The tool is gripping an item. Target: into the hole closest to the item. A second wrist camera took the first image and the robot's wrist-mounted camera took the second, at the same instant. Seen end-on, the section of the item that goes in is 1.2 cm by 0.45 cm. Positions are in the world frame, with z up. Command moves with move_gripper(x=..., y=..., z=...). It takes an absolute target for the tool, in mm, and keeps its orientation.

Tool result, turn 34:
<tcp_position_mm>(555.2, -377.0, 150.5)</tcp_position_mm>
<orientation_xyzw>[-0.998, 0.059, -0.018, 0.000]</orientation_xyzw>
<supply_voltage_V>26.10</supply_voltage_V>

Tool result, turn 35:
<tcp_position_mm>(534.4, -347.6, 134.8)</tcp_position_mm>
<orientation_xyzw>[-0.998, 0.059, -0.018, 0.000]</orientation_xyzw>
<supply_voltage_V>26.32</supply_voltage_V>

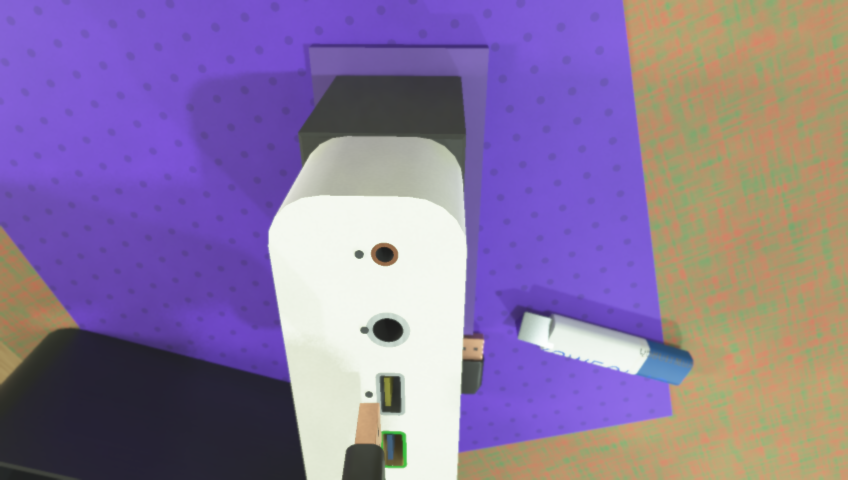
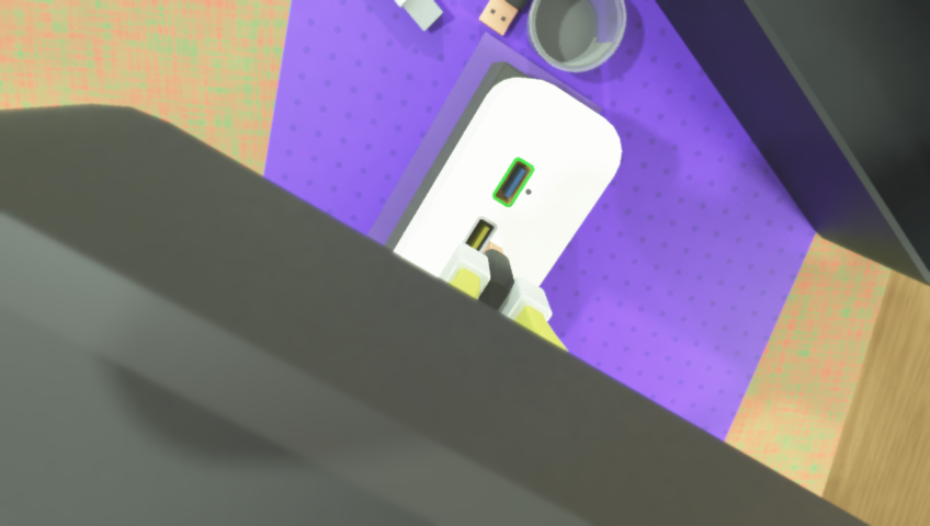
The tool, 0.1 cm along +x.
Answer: move_gripper(x=535.4, y=-347.6, z=134.8)

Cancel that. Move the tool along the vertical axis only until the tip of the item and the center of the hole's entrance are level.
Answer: move_gripper(x=534.4, y=-347.6, z=124.6)
